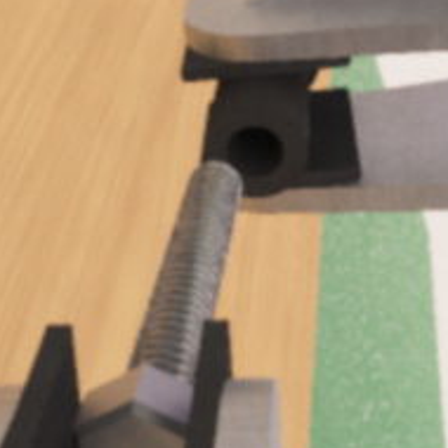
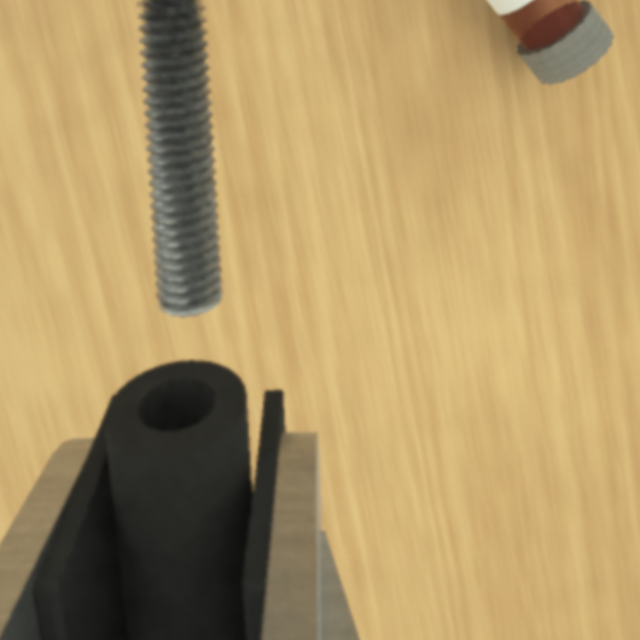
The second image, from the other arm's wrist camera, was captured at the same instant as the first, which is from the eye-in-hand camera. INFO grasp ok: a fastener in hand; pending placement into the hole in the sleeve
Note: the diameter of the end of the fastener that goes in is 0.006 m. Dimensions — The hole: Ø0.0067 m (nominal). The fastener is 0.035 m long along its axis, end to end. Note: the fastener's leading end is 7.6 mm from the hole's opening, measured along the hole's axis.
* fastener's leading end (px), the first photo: (215, 184)
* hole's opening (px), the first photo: (255, 151)
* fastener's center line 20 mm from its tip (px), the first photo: (178, 318)
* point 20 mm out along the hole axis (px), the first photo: (240, 266)
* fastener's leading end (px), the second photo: (190, 301)
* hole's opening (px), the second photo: (177, 403)
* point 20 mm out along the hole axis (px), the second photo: (159, 187)
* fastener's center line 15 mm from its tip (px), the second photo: (180, 140)
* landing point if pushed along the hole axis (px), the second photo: (196, 376)
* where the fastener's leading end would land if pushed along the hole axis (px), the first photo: (222, 146)
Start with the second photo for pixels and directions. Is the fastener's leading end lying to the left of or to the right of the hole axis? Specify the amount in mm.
1.8 mm right
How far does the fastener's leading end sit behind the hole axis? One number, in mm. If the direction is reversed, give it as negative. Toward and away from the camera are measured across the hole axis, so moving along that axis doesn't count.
+3.3
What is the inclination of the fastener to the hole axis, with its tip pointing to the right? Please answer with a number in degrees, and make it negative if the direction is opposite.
-1
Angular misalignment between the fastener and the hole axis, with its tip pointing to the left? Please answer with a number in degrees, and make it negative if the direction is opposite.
+1
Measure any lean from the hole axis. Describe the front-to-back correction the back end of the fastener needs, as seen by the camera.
Leaning toward the camera
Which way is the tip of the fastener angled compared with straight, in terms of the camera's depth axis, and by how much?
Toward the camera, 3°
